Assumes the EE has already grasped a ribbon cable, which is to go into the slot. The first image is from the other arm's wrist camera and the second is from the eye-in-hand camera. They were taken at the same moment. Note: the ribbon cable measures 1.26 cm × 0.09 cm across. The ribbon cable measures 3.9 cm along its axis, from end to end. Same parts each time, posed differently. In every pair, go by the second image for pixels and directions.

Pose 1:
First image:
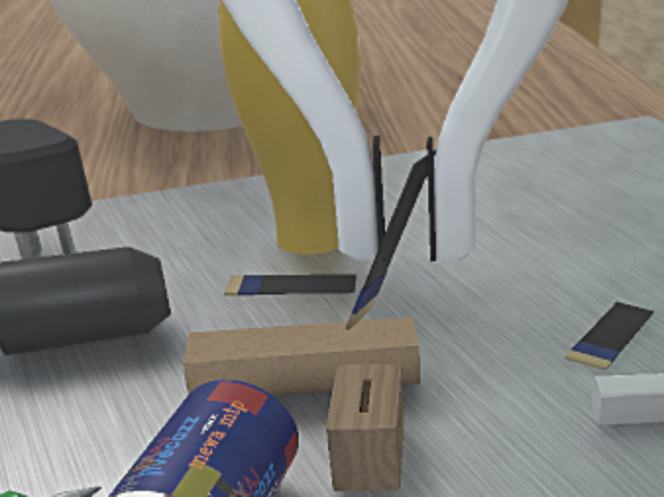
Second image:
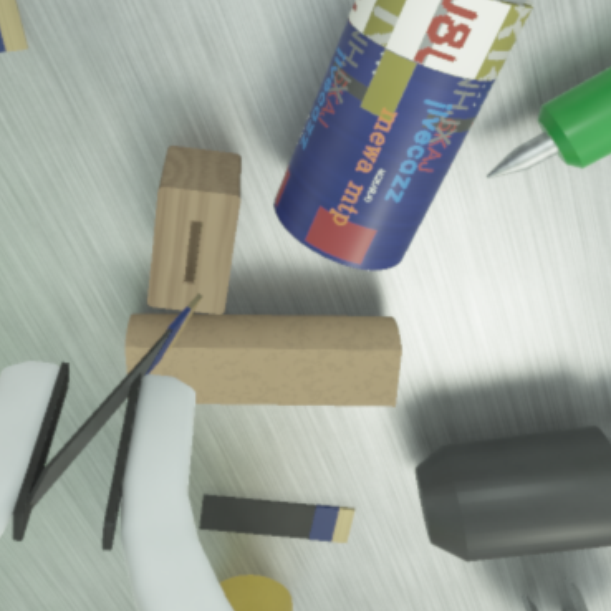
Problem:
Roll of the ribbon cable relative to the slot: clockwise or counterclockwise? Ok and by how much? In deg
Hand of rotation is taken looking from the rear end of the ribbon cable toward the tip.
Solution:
Clockwise, 19 deg
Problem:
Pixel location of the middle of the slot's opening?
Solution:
[192, 253]
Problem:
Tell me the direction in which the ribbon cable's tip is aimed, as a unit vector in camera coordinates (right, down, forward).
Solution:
[0.41, -0.31, 0.86]

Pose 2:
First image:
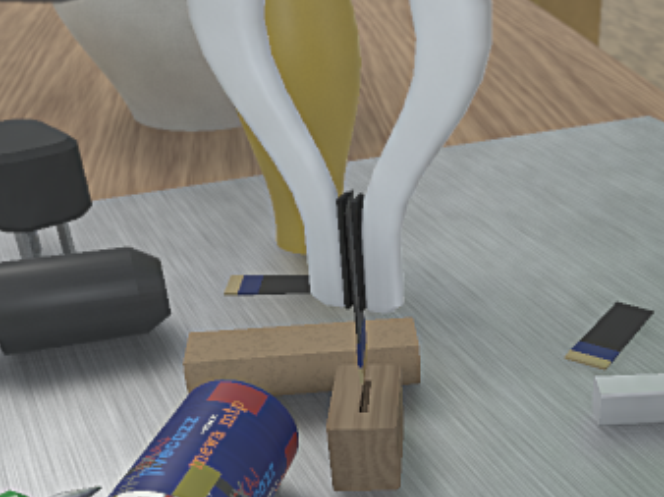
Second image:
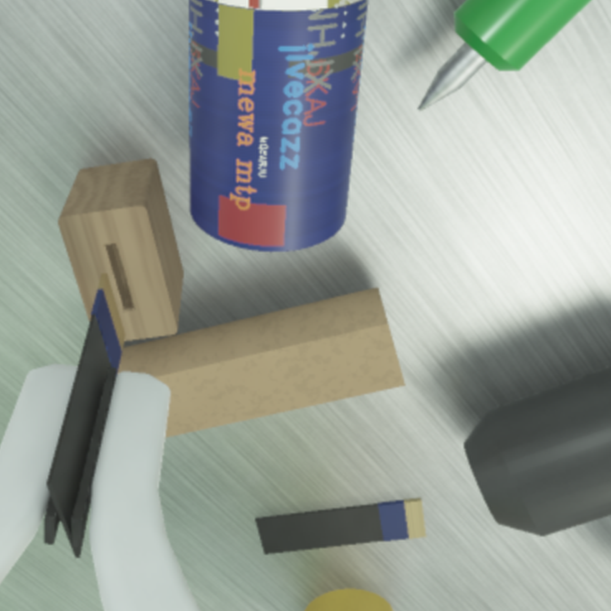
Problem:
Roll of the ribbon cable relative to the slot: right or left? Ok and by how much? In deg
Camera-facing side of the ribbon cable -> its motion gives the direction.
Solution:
0 deg
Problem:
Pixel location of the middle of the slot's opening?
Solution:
[119, 278]
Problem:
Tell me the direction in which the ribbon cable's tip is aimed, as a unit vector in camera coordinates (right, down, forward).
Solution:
[0.01, -0.43, 0.90]

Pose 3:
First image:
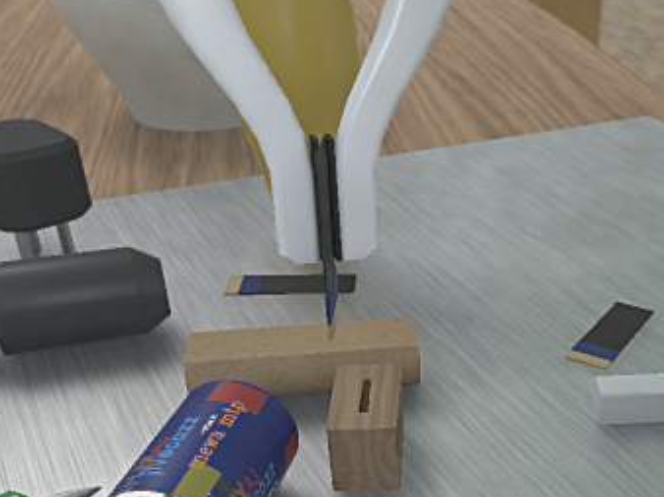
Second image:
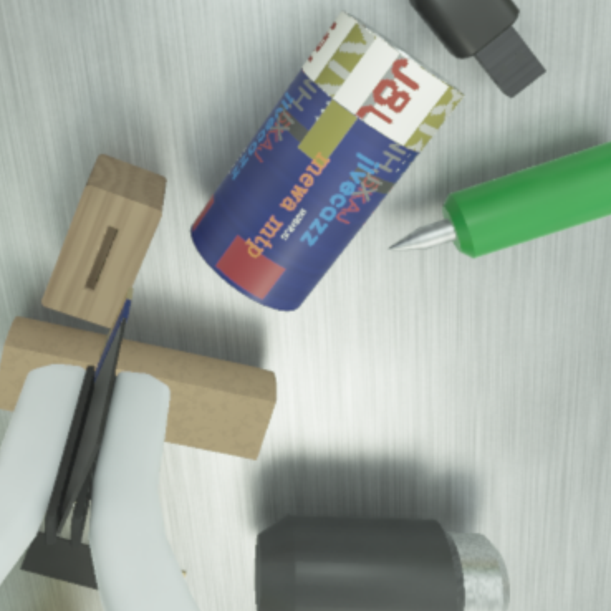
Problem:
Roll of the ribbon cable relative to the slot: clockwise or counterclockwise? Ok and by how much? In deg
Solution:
Clockwise, 1 deg
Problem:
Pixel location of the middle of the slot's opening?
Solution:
[100, 259]
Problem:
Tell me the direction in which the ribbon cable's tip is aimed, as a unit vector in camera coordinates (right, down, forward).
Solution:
[-0.03, -0.24, 0.97]

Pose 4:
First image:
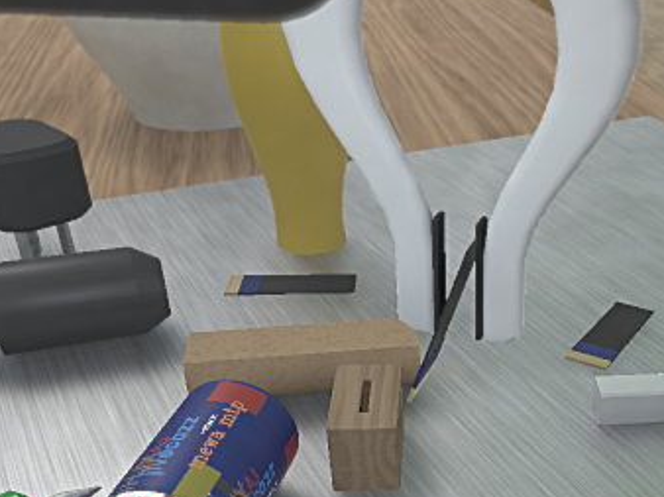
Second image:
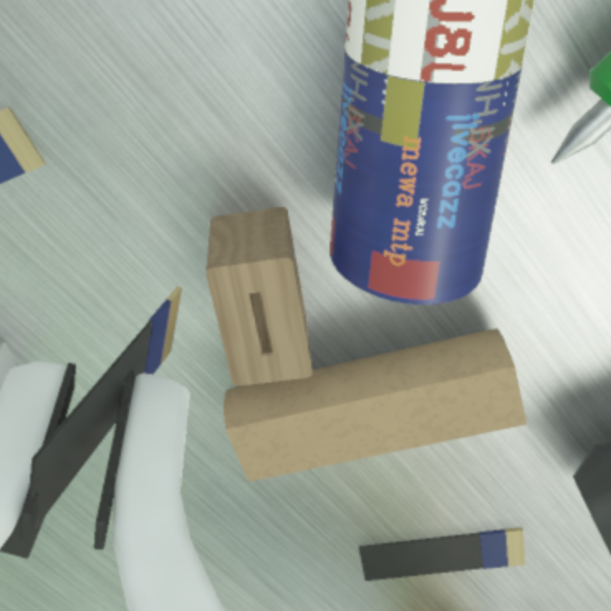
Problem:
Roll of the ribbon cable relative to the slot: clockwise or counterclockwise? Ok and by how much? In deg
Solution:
Clockwise, 20 deg
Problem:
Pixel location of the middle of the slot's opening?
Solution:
[260, 325]
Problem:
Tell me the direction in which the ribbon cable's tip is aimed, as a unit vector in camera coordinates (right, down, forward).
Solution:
[0.36, -0.31, 0.88]

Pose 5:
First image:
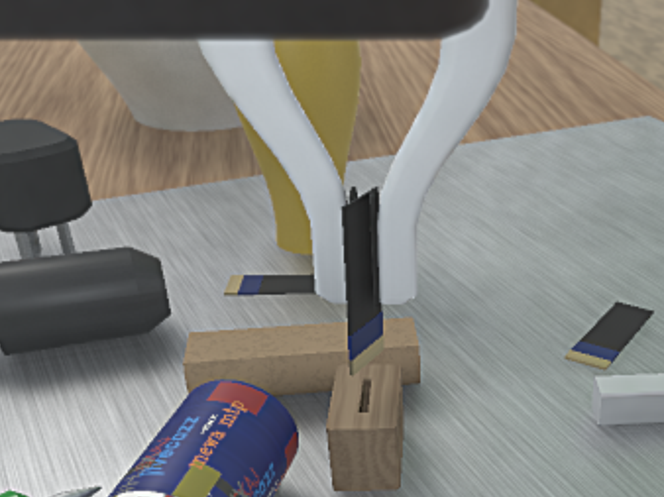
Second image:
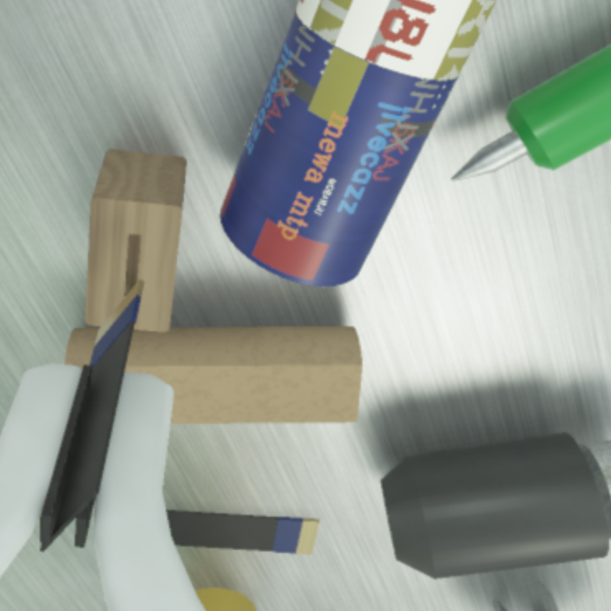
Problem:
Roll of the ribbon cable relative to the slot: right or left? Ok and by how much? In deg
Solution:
Right, 29 deg
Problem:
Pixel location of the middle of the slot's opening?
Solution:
[131, 268]
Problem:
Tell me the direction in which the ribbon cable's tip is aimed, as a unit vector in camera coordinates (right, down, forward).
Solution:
[0.03, -0.43, 0.90]

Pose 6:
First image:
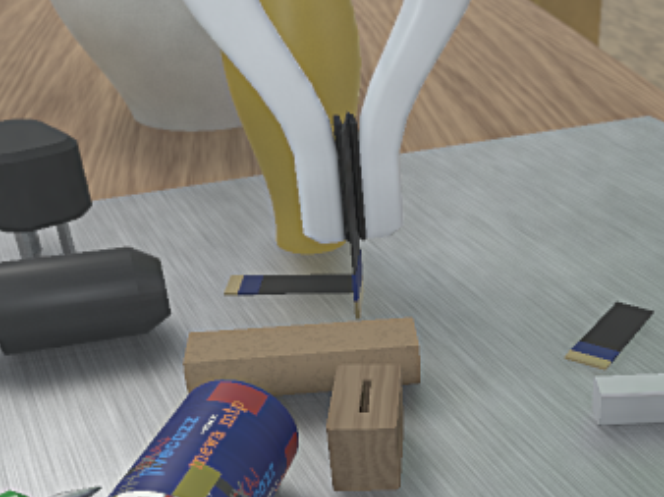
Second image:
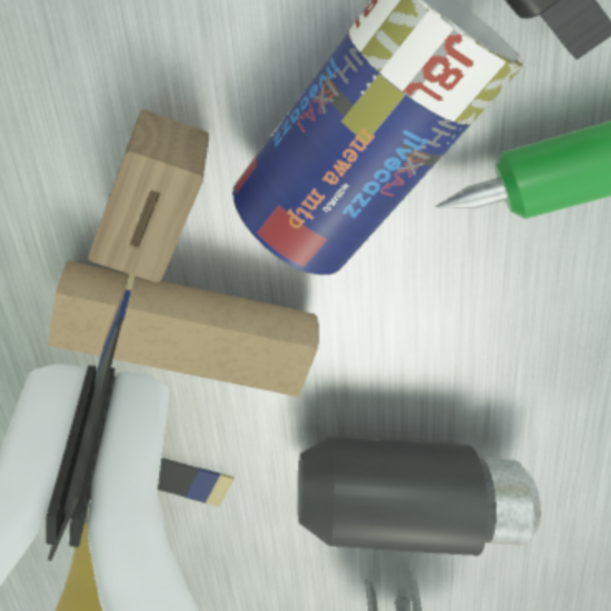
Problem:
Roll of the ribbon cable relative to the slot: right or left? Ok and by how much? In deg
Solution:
0 deg
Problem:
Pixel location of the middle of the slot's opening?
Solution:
[144, 220]
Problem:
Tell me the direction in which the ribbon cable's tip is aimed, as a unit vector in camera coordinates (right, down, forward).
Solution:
[0.05, -0.48, 0.88]
